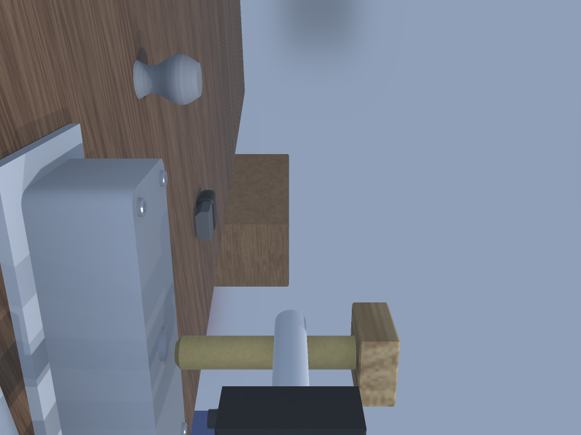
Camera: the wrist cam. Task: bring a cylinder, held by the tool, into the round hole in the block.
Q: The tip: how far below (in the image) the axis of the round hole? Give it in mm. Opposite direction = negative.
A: 2
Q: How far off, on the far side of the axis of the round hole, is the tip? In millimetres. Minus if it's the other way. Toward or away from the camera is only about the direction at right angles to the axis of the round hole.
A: 4
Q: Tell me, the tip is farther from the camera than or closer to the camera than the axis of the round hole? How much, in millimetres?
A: farther, 4 mm
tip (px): (176, 352)
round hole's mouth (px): (162, 343)
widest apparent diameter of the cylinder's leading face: 23 px
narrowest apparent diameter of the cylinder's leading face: 4 px
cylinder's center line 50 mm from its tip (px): (344, 352)
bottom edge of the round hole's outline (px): (161, 361)
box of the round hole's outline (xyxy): [158, 326, 166, 361]
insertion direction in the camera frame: [-1.00, 0.00, 0.00]
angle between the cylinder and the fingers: 90°
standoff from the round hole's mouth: 4 mm
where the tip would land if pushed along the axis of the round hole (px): (164, 352)
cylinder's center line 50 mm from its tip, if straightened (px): (344, 352)
